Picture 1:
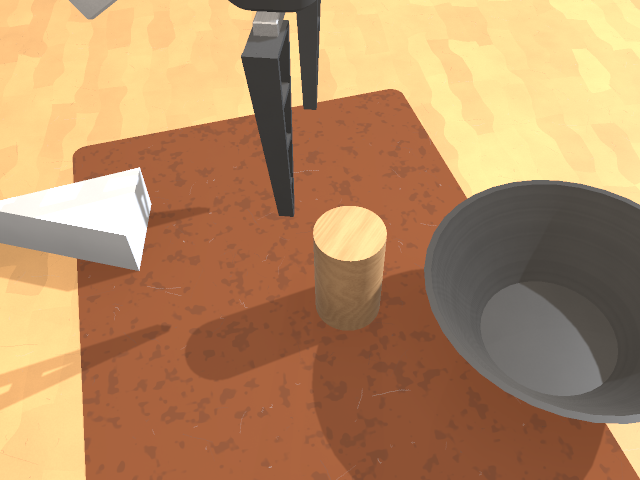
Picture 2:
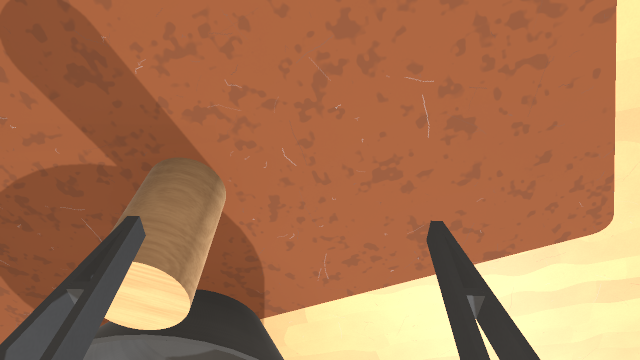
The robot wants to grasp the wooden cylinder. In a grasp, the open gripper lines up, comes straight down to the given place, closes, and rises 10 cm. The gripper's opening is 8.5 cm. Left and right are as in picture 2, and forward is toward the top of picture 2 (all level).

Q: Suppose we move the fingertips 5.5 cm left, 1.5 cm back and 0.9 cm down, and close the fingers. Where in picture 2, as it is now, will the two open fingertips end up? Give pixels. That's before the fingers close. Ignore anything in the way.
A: (3, 239) and (253, 243)

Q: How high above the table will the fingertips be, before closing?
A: 5.3 cm

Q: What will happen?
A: It slips out as the fingers close.

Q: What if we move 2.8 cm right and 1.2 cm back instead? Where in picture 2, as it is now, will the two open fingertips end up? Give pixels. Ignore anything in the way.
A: (240, 254) and (511, 258)
